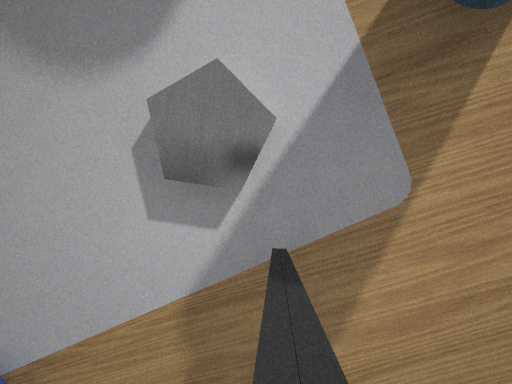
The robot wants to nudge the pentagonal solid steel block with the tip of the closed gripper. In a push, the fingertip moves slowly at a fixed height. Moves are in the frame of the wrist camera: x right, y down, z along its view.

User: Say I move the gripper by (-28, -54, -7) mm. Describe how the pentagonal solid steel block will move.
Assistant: It slides along with almost no turn.

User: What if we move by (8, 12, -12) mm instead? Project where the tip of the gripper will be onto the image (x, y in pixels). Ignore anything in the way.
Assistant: (297, 290)

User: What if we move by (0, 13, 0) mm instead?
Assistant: (278, 282)

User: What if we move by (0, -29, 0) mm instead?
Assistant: (278, 204)

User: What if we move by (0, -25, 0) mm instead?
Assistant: (278, 212)
